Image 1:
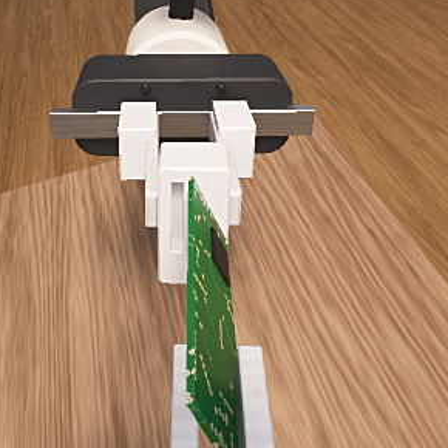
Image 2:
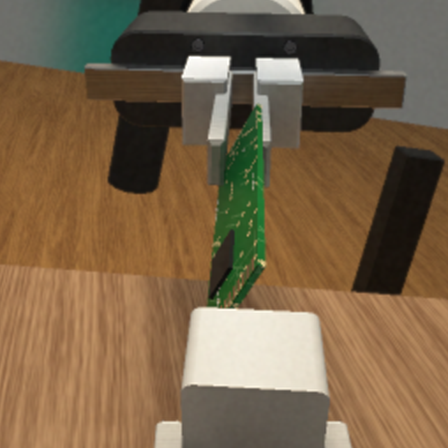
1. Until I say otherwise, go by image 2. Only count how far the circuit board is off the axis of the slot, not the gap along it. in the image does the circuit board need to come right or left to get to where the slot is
right
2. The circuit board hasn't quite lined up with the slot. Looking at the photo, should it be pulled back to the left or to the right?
It should be pulled back to the right.
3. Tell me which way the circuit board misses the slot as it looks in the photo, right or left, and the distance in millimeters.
Left, 8.8 millimeters
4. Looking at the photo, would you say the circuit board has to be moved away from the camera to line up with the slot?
Yes
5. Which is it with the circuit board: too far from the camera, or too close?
Too close to the camera, 9.8 mm.
